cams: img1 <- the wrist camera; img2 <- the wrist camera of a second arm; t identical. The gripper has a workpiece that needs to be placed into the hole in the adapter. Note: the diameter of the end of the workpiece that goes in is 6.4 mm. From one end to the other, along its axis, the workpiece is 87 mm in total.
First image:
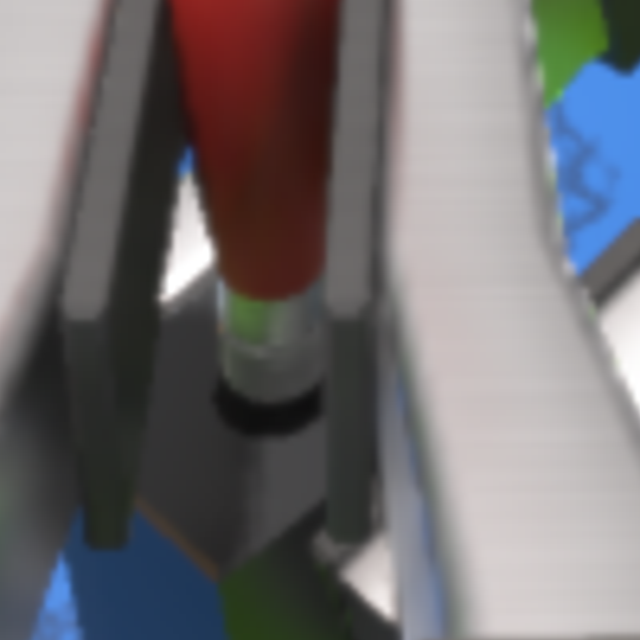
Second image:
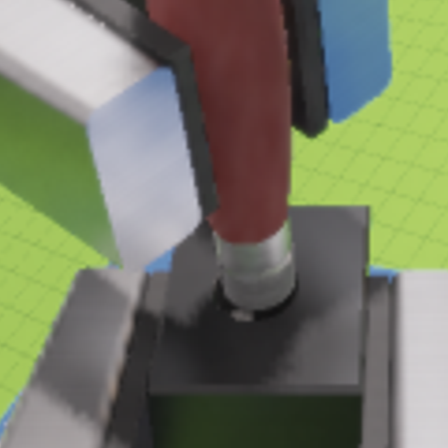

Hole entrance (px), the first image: (275, 388)
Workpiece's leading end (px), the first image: (275, 361)
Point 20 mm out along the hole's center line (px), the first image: (241, 144)
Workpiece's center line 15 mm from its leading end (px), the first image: (268, 183)
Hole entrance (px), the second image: (255, 287)
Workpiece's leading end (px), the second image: (260, 282)
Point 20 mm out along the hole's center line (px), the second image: (246, 122)
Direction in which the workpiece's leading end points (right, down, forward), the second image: [-0.01, 0.77, 0.64]
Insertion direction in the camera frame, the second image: [-0.08, 0.79, 0.61]
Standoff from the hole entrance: 1.5 mm
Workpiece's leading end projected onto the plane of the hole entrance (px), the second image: (260, 293)
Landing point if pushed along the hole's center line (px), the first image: (277, 377)
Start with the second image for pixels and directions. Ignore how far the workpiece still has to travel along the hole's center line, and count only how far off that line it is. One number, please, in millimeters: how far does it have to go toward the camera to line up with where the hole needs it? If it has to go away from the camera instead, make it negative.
-0.7 mm
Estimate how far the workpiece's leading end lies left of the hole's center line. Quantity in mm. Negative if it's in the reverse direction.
-0.5
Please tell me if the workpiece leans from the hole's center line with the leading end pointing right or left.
Right
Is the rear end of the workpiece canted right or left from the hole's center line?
Left
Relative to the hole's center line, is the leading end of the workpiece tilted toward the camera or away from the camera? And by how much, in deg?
1° away
